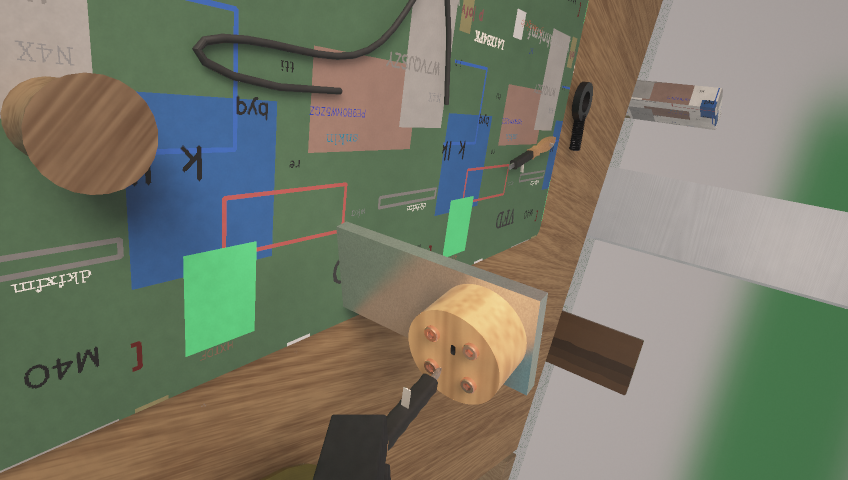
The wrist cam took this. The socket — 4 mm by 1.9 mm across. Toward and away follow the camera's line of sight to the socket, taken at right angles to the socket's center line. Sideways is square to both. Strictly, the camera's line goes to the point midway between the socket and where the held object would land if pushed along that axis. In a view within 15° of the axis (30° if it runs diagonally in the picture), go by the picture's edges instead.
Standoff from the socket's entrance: 0.9 cm
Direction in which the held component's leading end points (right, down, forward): [0.51, -0.37, 0.78]

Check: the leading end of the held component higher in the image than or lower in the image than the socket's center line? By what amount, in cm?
Lower, 0.2 cm

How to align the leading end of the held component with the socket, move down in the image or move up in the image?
Up

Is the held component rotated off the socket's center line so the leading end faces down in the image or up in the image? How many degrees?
Up, 4°

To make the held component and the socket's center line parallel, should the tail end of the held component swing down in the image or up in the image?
Up

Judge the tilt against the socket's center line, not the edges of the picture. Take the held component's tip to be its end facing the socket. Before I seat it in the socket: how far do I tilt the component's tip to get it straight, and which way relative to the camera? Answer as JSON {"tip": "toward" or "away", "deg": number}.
{"tip": "toward", "deg": 4}

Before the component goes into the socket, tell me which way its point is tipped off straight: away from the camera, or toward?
Away
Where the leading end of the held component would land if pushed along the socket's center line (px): (455, 354)
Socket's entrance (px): (453, 350)
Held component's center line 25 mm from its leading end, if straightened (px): (390, 420)

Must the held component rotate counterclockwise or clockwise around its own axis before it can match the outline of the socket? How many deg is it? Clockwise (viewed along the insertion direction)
Hard to tell from this view: probably between 20° clockwise and 13° counterclockwise. A closer look or another angle would help.

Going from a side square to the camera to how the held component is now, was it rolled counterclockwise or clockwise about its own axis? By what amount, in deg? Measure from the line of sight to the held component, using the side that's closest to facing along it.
Can't tell exactly from this view: probably between 8° counterclockwise and 41° counterclockwise. I'd look again from closer, or from another side.
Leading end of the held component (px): (440, 369)
